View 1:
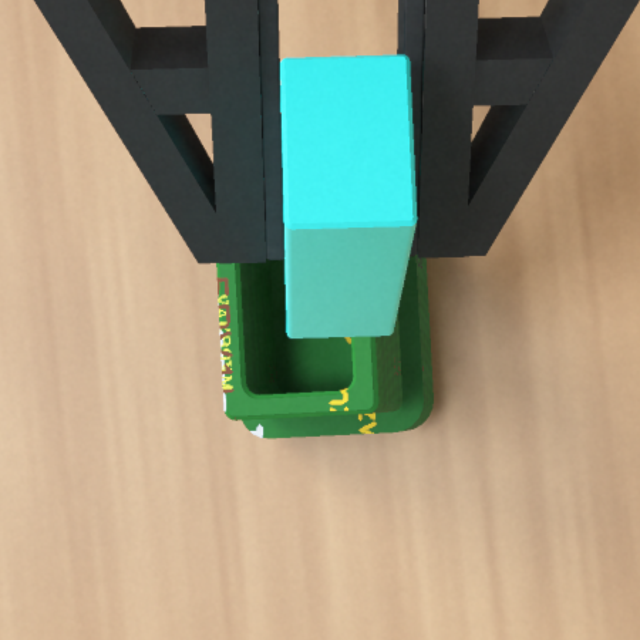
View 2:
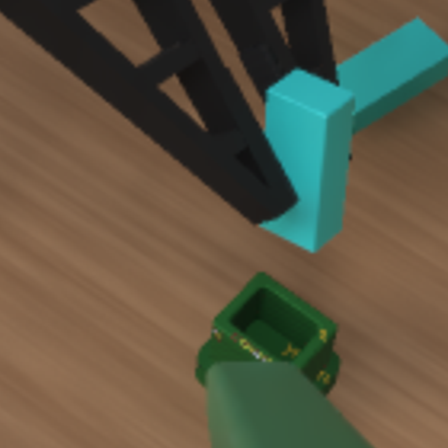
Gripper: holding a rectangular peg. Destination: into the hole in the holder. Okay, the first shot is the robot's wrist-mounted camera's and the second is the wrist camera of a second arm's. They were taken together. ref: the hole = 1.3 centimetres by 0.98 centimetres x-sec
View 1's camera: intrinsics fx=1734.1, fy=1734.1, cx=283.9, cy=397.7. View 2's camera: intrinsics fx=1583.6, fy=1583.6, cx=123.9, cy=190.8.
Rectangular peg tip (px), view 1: (337, 267)
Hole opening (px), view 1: (295, 319)
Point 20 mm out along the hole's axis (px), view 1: (236, 310)
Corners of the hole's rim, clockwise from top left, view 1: (238, 250), (345, 242), (353, 389), (245, 395)
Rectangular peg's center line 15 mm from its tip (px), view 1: (342, 203)
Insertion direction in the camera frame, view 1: [0.23, -0.01, 0.97]
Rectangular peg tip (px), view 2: (299, 228)
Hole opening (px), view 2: (275, 323)
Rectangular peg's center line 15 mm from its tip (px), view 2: (306, 154)
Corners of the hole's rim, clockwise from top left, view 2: (263, 283), (322, 326), (288, 364), (228, 320)
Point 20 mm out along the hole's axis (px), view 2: (286, 262)
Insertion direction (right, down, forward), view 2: [-0.01, 0.56, 0.83]
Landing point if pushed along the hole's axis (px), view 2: (289, 284)
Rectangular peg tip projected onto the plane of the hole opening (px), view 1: (379, 280)
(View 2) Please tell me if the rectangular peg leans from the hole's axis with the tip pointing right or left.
Right
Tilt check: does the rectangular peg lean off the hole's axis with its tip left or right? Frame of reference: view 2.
Right
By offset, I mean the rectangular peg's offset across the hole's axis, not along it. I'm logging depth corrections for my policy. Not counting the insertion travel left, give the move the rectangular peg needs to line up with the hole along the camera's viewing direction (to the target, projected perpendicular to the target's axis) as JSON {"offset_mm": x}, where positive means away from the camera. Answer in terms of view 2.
{"offset_mm": -8.2}
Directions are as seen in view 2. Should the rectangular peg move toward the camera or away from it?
toward
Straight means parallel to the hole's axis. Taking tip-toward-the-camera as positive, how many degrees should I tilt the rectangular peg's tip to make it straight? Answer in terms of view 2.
-18 degrees
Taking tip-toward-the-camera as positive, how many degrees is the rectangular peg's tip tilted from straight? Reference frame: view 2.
18 degrees
